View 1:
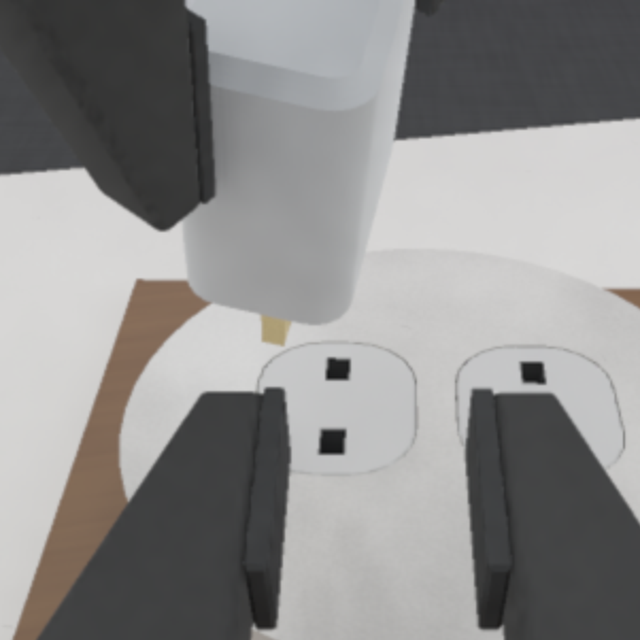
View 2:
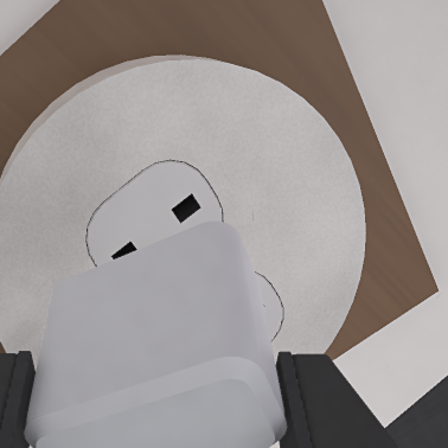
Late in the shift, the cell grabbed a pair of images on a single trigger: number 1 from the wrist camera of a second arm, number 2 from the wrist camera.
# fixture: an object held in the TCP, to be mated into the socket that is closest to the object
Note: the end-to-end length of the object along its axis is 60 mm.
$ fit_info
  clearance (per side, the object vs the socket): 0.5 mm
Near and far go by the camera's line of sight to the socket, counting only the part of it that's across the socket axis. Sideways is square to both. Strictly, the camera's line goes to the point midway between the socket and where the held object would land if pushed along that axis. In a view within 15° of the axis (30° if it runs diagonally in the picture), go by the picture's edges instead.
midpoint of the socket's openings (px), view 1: [335, 403]
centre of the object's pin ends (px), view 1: [291, 282]
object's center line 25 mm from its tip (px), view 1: [296, 175]
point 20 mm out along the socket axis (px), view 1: [332, 320]
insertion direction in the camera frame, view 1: [-0.01, 0.69, 0.72]
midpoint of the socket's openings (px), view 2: [155, 232]
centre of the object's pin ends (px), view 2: [155, 250]
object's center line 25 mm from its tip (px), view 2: [155, 315]
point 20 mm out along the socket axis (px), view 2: [168, 255]
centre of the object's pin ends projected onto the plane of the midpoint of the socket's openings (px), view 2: [138, 216]
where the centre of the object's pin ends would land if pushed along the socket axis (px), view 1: [300, 407]

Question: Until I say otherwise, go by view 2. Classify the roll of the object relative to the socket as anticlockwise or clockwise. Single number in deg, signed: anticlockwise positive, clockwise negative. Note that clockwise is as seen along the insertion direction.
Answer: -9

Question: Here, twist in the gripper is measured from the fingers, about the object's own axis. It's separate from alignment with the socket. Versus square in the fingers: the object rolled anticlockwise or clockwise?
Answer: anticlockwise

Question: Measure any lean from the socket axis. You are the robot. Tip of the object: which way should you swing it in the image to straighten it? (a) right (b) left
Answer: b

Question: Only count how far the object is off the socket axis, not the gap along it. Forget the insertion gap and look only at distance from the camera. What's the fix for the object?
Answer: Move it away from the camera.

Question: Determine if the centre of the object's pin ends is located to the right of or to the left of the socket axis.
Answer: left

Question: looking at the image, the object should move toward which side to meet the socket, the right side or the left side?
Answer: the right side

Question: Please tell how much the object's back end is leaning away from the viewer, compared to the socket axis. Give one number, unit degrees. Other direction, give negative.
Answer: +8

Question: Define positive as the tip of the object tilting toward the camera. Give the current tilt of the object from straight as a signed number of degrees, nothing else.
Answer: 8
